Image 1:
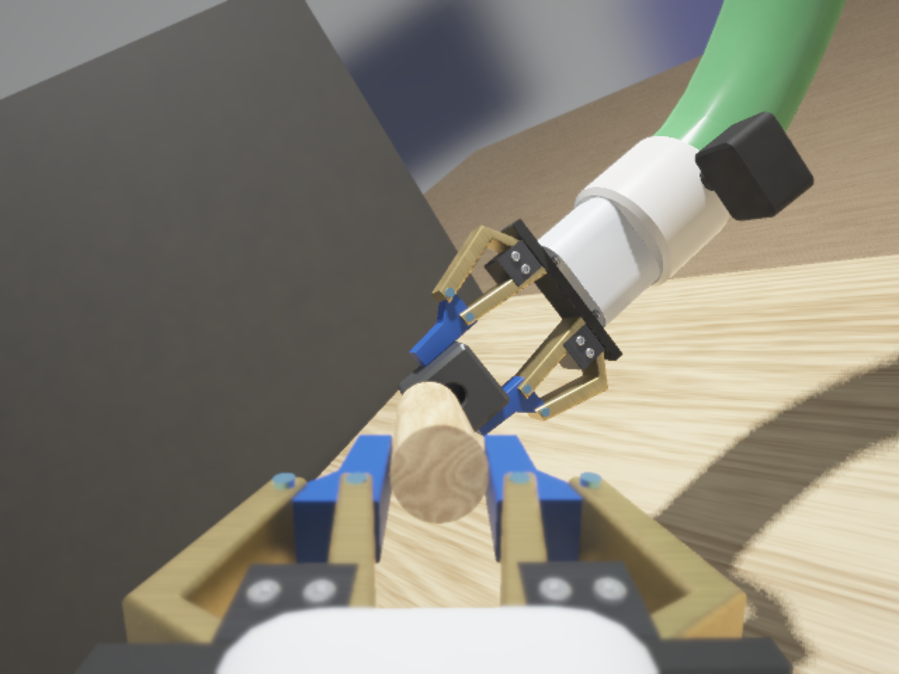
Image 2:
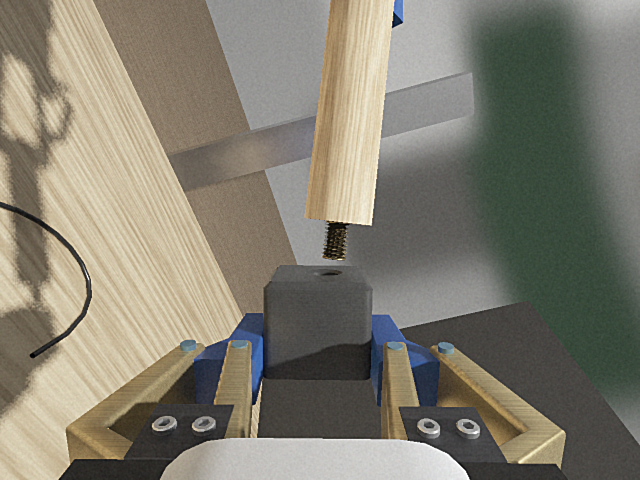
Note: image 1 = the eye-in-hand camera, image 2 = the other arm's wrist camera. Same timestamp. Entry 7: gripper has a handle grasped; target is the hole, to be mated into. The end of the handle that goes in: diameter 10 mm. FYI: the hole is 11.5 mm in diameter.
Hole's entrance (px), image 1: (453, 396)
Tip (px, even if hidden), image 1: (427, 409)
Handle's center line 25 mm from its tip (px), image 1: (429, 417)
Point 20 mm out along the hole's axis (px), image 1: (461, 404)
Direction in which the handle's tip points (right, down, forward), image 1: [-0.06, -0.01, 1.00]
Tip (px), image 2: (333, 258)
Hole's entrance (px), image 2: (323, 272)
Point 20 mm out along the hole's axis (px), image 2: (324, 217)
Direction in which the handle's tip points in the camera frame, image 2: [-0.11, 0.99, 0.05]
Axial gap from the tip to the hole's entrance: 3 mm
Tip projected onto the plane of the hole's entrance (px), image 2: (333, 266)
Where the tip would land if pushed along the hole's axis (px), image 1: (426, 407)
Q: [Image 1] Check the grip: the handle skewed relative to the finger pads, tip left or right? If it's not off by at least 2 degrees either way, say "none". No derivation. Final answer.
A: Left
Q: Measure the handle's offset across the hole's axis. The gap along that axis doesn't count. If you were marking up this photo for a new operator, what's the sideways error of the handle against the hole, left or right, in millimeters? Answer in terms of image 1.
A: Left, 12 mm
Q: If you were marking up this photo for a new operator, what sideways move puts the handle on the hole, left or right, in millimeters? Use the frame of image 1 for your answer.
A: Right, 12 mm
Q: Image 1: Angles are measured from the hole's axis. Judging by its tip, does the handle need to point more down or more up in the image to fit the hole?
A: up
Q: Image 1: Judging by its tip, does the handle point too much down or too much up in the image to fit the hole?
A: down
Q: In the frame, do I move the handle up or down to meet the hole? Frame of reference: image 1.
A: up
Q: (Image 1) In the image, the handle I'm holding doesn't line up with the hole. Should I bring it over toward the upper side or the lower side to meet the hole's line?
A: upper
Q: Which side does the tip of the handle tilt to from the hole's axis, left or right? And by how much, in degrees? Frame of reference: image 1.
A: 6 degrees right
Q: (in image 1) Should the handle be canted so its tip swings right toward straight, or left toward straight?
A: Left
